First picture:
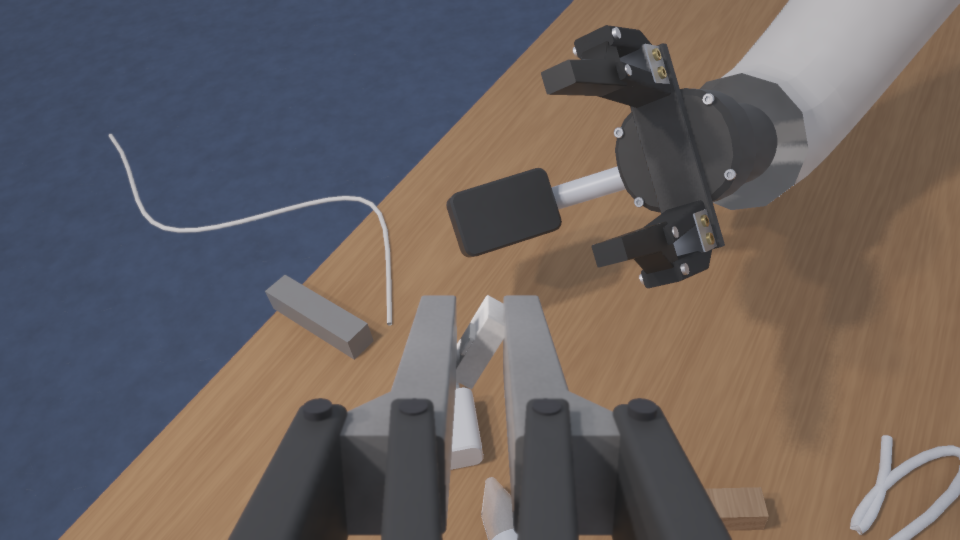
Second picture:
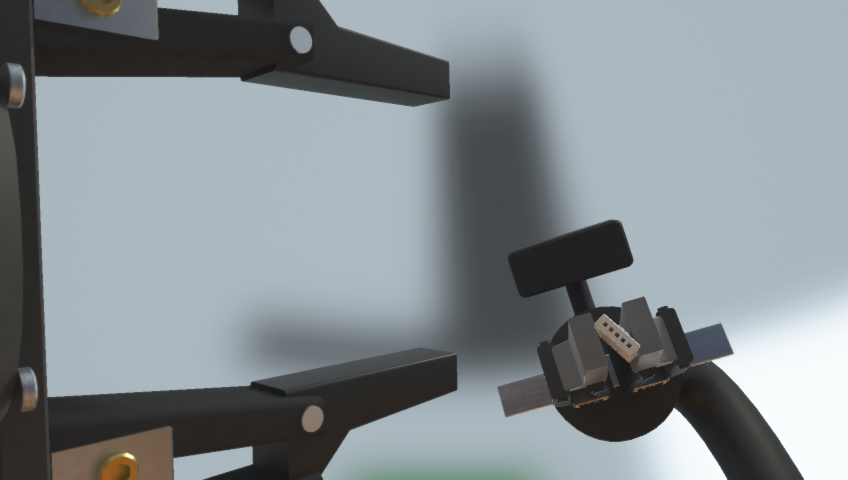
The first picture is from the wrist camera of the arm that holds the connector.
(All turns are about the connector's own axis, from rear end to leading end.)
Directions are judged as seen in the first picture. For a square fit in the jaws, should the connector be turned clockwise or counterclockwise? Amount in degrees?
counterclockwise, 30°
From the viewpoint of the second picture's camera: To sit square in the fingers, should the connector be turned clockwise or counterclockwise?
clockwise
